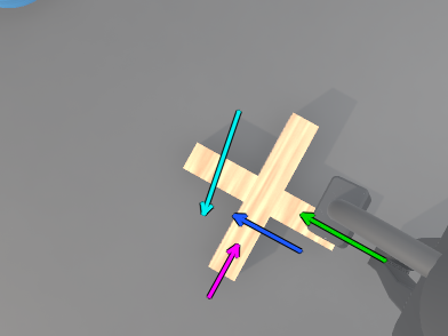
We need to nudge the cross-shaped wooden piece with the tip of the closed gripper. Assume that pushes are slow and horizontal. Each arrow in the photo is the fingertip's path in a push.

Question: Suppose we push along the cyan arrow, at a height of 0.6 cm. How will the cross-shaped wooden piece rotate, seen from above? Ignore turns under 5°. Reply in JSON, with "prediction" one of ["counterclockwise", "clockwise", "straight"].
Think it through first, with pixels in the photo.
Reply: The push goes from (238, 111) to (203, 213).
In the photo, it goes mostly down.
The center of mass is at (263, 196).
The push's line passes left of the center of mass.
Pushing down, left of the center of mass, turns it counterclockwise.
Answer: {"prediction": "counterclockwise"}
